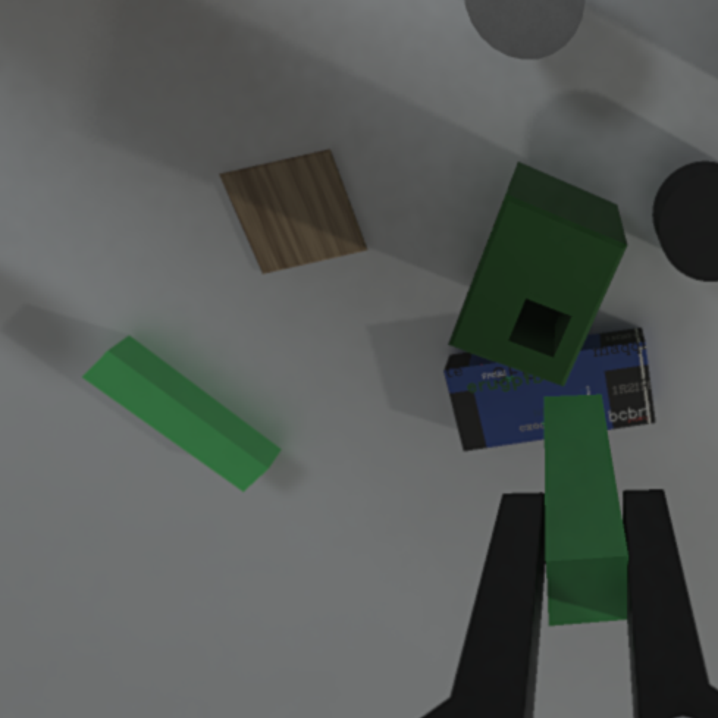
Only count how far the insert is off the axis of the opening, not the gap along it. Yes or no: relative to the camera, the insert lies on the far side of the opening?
Yes
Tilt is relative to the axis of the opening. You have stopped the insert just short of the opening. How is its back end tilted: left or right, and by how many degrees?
Right, 2°
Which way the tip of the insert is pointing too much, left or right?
It points too much to the left.
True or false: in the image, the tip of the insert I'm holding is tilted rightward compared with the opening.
False
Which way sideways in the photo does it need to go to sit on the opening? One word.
left
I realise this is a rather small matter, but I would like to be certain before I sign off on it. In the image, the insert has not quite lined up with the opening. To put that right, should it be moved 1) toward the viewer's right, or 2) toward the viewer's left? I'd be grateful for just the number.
2
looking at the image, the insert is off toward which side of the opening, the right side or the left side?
the right side
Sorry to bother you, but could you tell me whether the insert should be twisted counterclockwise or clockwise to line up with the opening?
Clockwise
